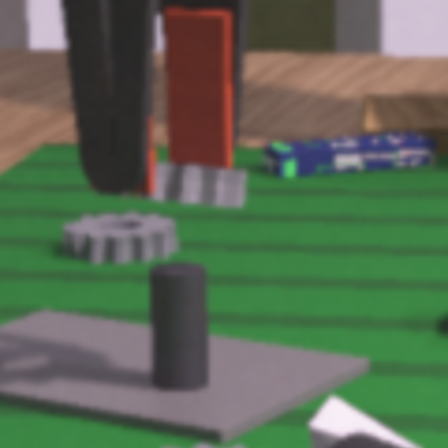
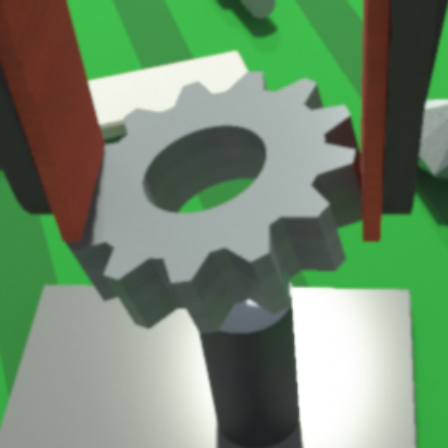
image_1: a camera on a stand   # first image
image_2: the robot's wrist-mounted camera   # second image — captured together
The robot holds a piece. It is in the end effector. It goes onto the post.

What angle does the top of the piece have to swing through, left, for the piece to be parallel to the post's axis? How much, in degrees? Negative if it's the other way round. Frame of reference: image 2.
-13
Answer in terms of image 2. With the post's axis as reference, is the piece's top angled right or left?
left
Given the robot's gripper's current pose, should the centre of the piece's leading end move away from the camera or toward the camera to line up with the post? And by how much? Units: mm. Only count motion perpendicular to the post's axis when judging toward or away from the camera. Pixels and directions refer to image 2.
away, 2 mm
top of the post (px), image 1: x=177, y=268
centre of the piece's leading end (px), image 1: x=167, y=200
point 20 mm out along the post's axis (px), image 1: x=175, y=171
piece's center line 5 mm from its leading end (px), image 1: x=170, y=176
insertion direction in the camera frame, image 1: [0.02, 0.94, 0.35]
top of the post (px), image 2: x=242, y=294
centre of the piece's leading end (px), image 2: x=227, y=220
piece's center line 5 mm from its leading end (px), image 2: x=211, y=184
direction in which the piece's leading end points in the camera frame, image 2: [0.22, 0.58, 0.79]
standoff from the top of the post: 14 mm
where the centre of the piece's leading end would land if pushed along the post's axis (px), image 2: x=239, y=308
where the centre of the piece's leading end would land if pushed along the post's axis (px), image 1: x=169, y=267
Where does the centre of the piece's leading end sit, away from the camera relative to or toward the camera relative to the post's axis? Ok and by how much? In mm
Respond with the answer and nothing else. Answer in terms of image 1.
away, 1 mm
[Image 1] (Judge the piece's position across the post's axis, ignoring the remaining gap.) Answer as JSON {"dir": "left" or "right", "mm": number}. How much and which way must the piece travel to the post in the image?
{"dir": "right", "mm": 2}
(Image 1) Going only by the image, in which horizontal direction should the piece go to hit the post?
Rightward
